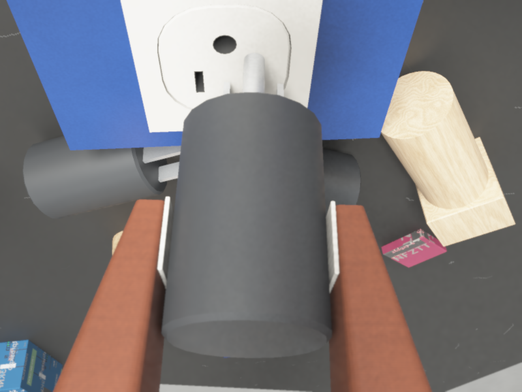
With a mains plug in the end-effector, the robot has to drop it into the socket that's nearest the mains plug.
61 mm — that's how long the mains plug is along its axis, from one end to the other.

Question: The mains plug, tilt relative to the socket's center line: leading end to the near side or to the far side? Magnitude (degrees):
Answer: 5° to the near side
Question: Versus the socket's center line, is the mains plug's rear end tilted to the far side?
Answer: Yes
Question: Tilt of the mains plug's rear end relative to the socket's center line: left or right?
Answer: Left
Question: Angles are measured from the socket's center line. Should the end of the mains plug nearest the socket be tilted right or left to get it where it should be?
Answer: left
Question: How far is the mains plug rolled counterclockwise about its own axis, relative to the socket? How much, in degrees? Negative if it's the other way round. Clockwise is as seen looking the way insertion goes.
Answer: 0
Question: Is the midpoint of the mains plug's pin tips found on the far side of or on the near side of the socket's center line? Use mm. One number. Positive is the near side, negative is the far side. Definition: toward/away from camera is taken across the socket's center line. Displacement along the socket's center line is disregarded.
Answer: -2.7
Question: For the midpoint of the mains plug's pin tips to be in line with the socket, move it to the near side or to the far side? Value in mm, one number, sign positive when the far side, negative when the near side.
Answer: -2.7
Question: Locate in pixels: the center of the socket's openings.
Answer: (225, 64)
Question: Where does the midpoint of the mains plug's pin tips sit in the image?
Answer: (253, 76)
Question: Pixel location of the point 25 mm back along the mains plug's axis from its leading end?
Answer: (251, 167)
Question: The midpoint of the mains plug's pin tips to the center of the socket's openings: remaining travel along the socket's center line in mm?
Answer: 1.5 mm
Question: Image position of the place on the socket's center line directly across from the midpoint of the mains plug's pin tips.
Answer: (225, 69)
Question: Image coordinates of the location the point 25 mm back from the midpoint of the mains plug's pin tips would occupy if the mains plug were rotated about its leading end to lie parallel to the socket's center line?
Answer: (262, 160)
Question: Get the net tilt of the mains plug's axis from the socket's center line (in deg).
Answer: 8
